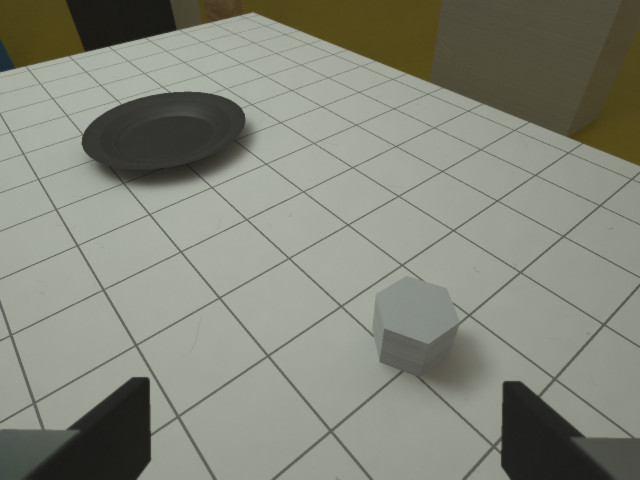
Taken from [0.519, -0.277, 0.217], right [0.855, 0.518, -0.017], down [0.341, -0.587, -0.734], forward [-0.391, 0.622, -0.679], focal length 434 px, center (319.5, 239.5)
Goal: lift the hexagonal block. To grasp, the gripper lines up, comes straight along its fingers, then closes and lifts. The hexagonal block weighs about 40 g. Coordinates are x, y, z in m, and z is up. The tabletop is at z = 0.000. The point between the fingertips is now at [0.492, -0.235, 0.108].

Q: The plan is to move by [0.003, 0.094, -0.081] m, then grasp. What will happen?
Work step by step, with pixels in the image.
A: Open fingertips: [336, 339] and [510, 341]
Their height above the table: 0.026 m
Way in: clear.
The fingers overlap it by 0.008 m from their tips.
They meet a corner or a slope.
That's too steep for friction to hold.
Answer: It slips out as the fingers close.
